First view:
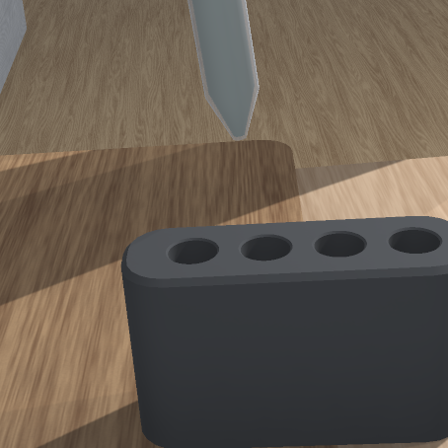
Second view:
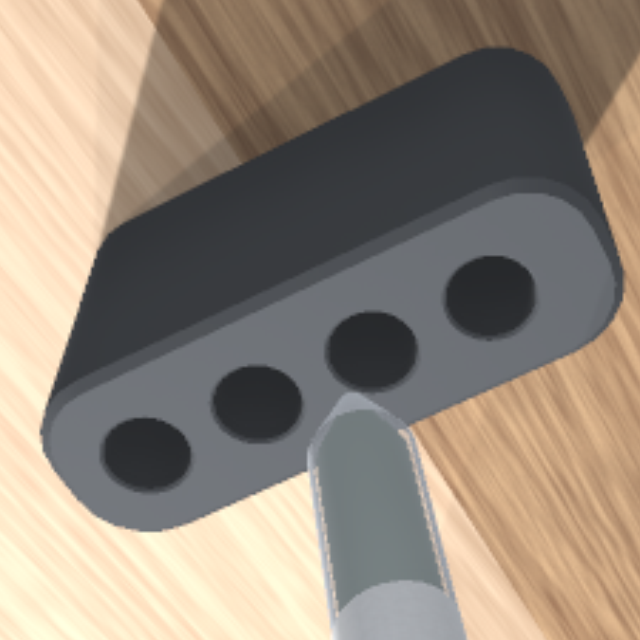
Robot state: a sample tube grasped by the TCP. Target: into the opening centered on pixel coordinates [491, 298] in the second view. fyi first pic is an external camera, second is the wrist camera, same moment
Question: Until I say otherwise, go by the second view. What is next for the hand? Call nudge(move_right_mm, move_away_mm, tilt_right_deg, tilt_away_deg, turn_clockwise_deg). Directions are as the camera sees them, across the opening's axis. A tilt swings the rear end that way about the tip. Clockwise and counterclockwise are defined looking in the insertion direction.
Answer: nudge(19.1, 8.2, -6, 0, 0)
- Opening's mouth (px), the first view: (192, 250)
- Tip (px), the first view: (239, 137)
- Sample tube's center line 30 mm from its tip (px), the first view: (218, 10)
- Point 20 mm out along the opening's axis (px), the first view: (186, 182)
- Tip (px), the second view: (352, 403)
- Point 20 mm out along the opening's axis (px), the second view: (503, 371)
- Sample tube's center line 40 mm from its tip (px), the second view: (396, 624)
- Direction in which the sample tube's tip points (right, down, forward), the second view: [-0.17, -0.53, 0.83]
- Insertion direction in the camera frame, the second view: [-0.06, -0.54, 0.84]
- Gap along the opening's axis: 38 mm
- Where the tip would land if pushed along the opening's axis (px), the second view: (353, 257)
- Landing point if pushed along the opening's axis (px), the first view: (247, 277)
